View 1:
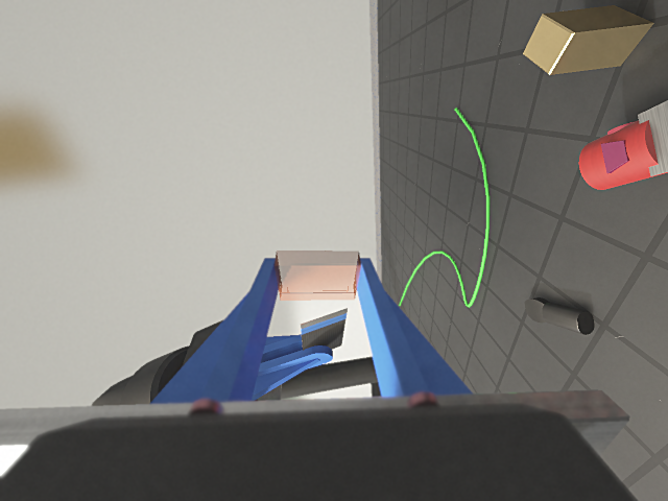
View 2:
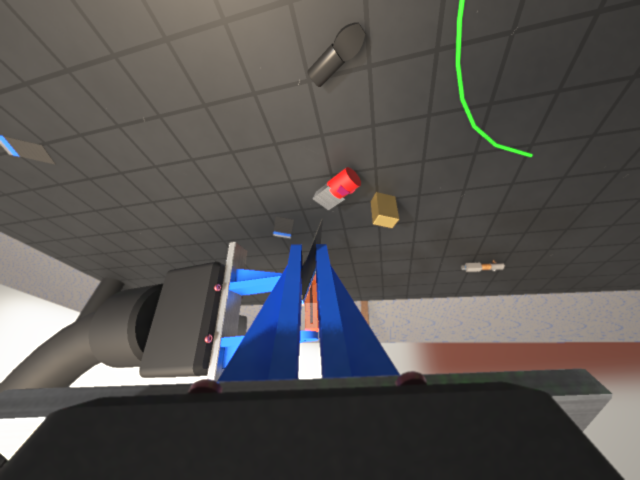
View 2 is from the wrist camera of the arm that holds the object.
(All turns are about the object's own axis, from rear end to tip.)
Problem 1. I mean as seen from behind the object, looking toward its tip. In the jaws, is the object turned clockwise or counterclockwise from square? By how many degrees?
20° clockwise
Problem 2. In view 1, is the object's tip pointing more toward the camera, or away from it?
toward
